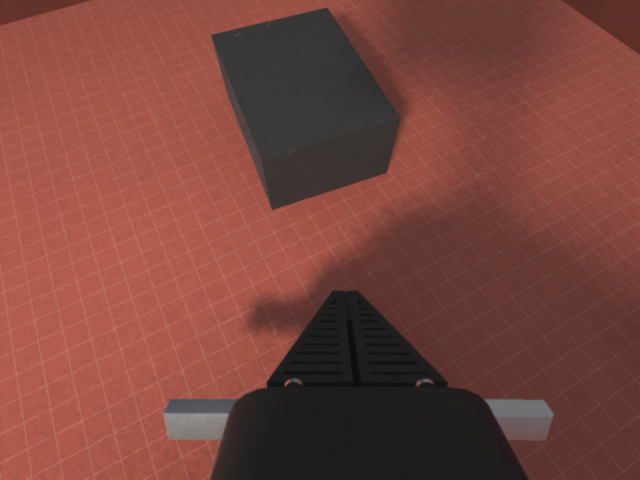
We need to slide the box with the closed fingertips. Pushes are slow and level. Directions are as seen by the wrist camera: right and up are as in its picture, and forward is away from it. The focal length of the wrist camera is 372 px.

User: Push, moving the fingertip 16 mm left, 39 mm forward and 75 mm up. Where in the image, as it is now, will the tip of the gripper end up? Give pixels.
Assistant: (310, 153)

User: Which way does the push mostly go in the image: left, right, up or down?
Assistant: up

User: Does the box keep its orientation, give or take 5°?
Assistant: Yes

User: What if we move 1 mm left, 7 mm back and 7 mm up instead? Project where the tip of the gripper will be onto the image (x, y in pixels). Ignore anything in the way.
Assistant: (344, 294)
